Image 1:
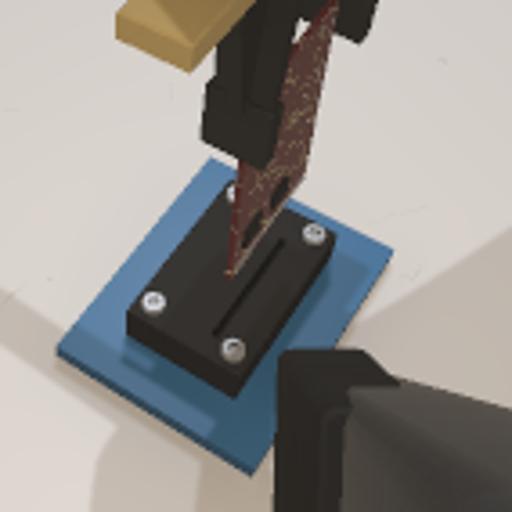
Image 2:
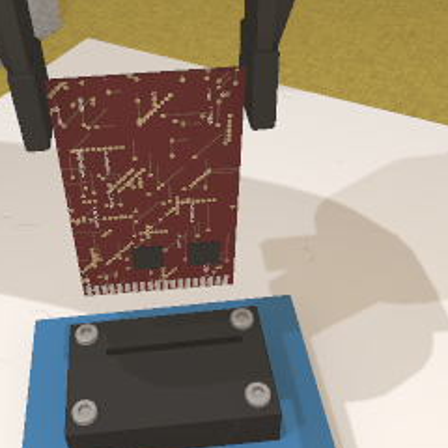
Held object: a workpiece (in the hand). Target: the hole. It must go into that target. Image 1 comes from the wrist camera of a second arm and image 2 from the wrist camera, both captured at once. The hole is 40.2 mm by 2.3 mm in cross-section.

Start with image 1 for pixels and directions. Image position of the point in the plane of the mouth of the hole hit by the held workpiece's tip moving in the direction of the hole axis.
(254, 279)

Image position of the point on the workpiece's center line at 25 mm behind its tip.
(275, 167)

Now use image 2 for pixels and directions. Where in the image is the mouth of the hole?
(174, 345)

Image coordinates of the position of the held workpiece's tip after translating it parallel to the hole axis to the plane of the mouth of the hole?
(165, 347)

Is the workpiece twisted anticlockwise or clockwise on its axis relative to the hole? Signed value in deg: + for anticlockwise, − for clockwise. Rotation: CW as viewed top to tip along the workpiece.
0

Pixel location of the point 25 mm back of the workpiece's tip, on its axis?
(154, 220)

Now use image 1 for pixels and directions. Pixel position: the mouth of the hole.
(250, 286)

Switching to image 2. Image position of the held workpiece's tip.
(158, 288)

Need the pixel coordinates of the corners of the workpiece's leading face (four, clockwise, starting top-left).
(85, 291), (231, 280), (232, 284), (84, 296)

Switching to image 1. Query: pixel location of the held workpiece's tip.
(266, 226)

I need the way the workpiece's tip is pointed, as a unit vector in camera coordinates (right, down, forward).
[0.06, 0.57, 0.82]

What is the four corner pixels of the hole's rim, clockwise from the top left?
(280, 237), (287, 241), (217, 339), (210, 335)

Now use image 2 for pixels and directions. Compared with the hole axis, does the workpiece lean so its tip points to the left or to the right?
left

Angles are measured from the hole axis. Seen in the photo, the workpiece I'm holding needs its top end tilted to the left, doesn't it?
Yes

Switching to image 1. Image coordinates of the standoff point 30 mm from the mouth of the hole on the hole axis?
(263, 225)

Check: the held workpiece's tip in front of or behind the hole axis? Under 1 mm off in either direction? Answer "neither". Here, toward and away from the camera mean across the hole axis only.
behind

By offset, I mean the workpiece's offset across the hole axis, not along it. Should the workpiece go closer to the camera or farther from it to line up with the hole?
Closer

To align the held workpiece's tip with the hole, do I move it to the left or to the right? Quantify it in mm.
1 mm left

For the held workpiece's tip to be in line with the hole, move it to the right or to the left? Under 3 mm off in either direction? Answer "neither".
neither
